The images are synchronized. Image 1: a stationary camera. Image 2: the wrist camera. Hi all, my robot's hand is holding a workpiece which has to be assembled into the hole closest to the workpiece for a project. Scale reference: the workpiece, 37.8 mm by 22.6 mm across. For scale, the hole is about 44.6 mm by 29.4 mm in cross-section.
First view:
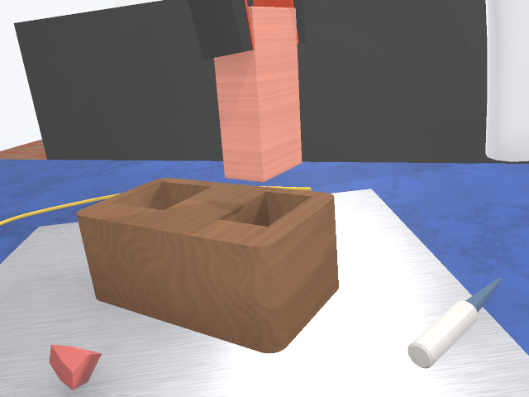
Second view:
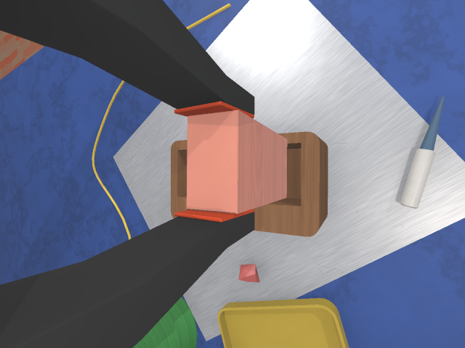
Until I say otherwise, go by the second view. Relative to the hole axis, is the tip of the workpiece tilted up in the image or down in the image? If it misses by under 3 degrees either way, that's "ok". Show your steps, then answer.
Tip at (270, 168)
50 mm back along its center line: (239, 165)
If it were straight, that would be at (237, 168)
The difference has a component of 2.7 px up in the image
At about 2.08 px/mm, that's 2.7 / 2.08 = 1.3 mm
Its tail end leans asin(1.3 / 50) = 1° that way, so its tip points down in the image
Final answer: ok

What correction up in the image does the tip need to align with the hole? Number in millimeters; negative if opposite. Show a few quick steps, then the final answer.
Tip at (270, 168), hole at (280, 174)
Gap along the axis ≈ 18.2 mm
Pushed straight in, it lands at (278, 168)
Its miss has a component of 5.8 px up in the image
Scale that way ≈ 1.37 px/mm
Offset = 5.8 / 1.37 = 4.2 mm
Final answer: -4.2

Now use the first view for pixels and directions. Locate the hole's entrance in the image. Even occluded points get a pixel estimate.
(266, 207)

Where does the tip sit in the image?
(264, 170)

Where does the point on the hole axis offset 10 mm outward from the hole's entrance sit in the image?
(265, 188)

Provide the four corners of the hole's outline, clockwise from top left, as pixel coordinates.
(217, 219), (265, 191), (312, 196), (268, 226)

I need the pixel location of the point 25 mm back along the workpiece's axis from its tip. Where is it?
(261, 121)

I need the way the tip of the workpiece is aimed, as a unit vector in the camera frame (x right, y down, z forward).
[0.07, 0.95, 0.30]

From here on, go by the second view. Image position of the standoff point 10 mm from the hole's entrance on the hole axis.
(276, 174)

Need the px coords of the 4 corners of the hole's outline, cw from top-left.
(261, 144), (301, 142), (300, 206), (261, 203)

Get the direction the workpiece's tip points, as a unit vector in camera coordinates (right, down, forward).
[0.44, 0.01, 0.90]

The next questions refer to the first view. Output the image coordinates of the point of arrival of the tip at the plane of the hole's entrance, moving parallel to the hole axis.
(268, 204)
